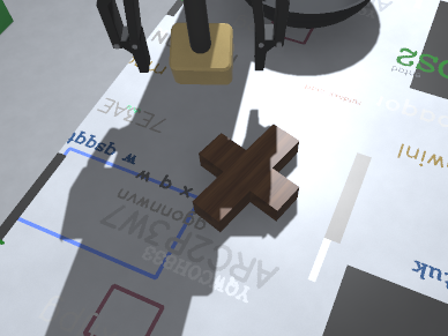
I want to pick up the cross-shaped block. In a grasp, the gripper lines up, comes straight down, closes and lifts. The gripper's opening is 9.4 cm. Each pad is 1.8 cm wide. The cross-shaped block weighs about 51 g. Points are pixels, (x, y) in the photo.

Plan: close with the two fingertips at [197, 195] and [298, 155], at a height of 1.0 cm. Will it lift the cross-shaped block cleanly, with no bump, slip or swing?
No.
